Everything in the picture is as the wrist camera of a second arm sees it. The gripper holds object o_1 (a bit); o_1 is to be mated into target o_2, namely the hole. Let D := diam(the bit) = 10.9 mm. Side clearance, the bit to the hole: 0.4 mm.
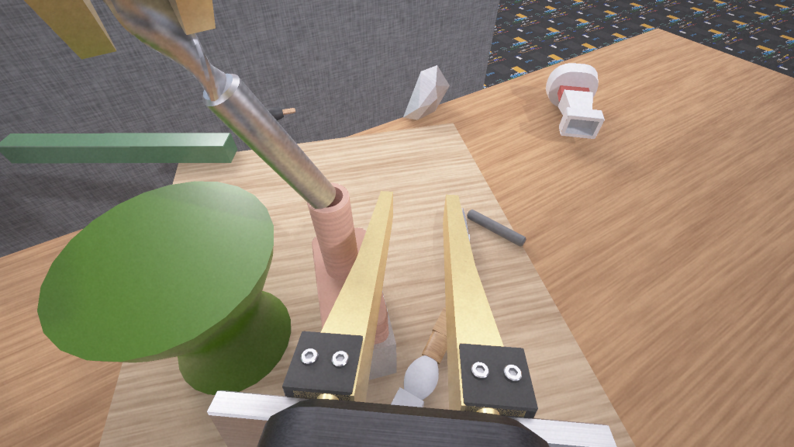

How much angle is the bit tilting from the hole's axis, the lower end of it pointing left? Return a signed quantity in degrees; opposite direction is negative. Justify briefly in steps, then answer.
Lower end at (323, 197)
50 mm back along its center line: (227, 96)
If it were straight, that would be at (293, 63)
The difference has a component of 71.6 px left
At about 4.02 px/mm, that's 71.6 / 4.02 = 17.8 mm
Its top leans asin(17.8 / 50) = 21° that way, so its lower end points right
=> -21
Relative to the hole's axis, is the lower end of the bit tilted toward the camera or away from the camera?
Away
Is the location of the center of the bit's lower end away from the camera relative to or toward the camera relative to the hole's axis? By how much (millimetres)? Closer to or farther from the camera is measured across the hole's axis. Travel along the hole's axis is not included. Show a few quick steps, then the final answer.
Lower end at (323, 197), hole at (327, 196)
Gap along the axis ≈ 3.9 mm
Pushed straight in, it lands at (325, 205)
Its miss has a component of 7.9 px toward the camera
Scale that way ≈ 1.84 px/mm
Offset = 7.9 / 1.84 = 4.3 mm
=> 4.3 mm toward
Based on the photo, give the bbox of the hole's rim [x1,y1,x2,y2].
[312, 186, 342, 207]
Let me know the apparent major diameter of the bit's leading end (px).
24
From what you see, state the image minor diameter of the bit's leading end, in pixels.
17
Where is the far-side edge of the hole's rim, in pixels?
(325, 186)
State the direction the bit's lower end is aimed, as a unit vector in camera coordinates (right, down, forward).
[0.32, 0.45, 0.83]
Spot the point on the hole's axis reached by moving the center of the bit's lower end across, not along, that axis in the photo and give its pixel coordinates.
(326, 189)
